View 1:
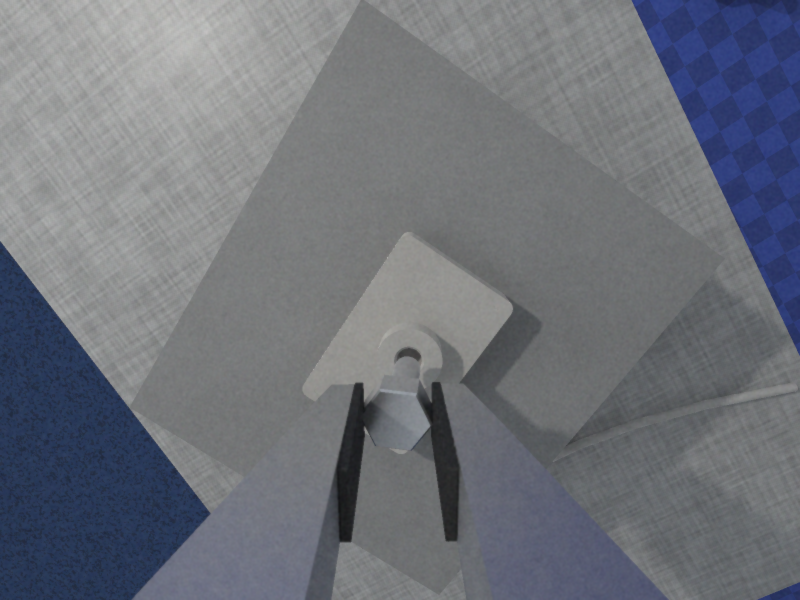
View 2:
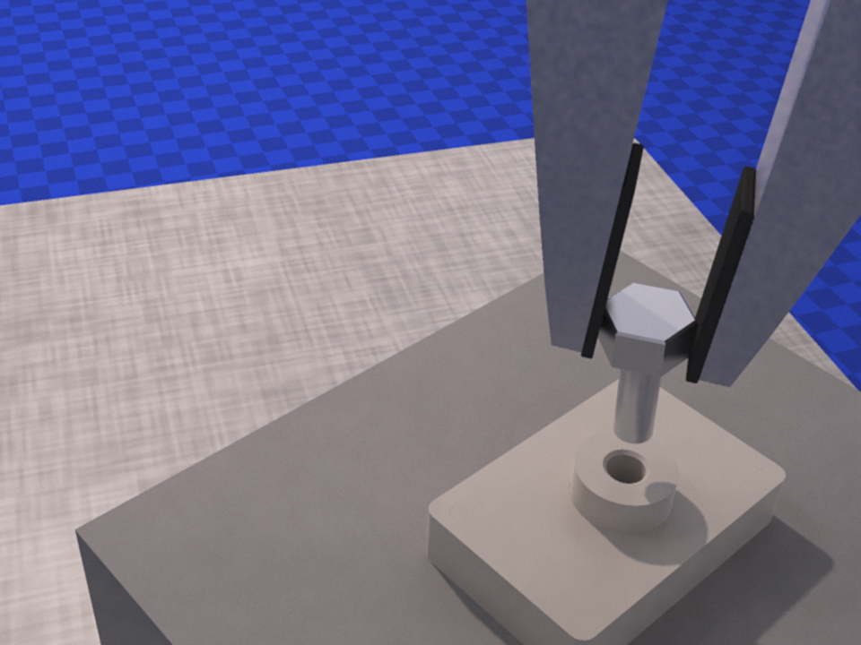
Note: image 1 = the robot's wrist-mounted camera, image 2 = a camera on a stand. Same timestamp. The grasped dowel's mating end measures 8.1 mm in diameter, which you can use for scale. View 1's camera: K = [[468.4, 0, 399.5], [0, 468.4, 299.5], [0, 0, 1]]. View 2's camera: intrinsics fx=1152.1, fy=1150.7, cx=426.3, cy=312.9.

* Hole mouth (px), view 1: (409, 361)
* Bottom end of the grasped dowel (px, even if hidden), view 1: (407, 367)
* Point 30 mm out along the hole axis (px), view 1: (405, 400)
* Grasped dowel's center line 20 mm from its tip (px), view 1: (400, 397)
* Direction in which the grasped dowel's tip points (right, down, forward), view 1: [0.11, -0.26, 0.96]
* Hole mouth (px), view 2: (626, 466)
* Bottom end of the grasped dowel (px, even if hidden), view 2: (632, 431)
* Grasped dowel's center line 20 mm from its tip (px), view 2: (642, 360)
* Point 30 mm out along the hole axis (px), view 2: (649, 357)
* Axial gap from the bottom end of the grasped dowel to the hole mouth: 0.9 cm
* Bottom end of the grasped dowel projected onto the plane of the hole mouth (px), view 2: (626, 462)
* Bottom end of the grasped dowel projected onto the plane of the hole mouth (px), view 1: (408, 357)
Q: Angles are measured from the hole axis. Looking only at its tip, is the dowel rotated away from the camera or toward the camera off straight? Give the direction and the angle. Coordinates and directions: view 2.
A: Away from the camera, 2.7°
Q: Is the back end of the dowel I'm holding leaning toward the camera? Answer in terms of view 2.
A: Yes.
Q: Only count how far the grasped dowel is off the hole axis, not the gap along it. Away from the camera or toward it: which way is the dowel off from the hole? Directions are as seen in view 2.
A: away
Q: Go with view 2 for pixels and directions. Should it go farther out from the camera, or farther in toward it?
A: Farther in toward the camera, 1 mm.
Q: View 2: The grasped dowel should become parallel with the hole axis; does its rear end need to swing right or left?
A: Right
